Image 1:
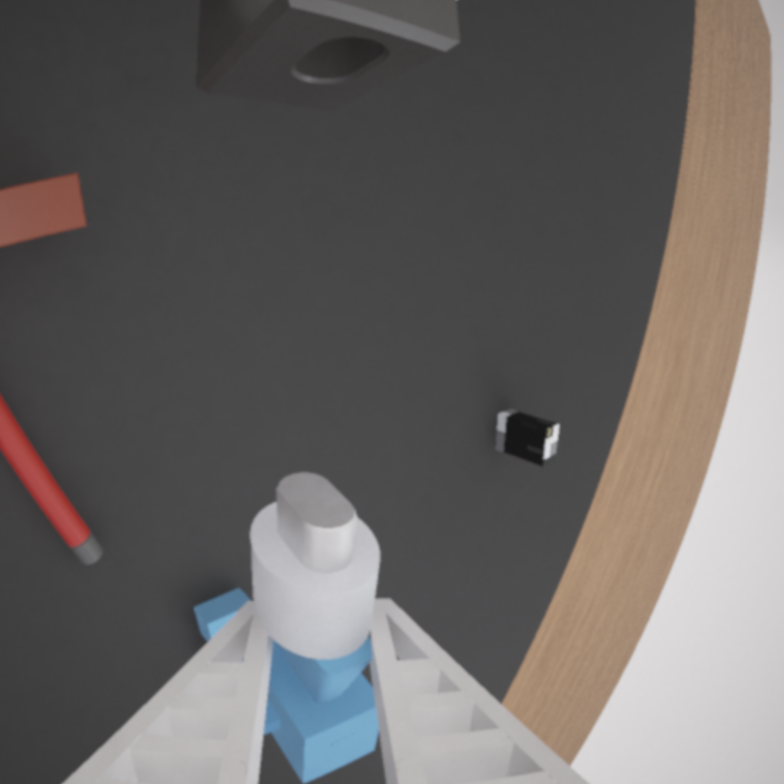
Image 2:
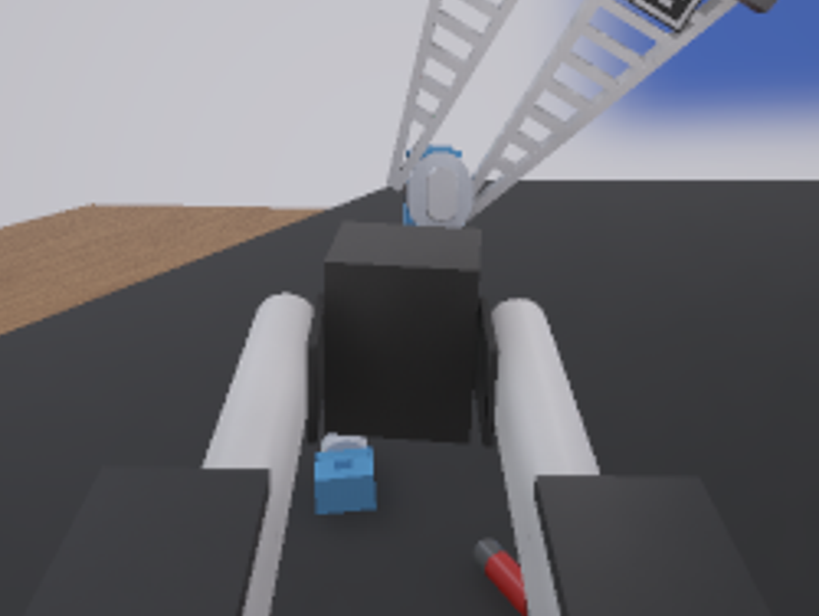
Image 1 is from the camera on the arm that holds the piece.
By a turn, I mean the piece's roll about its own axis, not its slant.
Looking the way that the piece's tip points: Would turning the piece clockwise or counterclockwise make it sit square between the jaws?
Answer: counterclockwise

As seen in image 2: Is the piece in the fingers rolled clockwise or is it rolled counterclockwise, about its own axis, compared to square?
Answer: counterclockwise
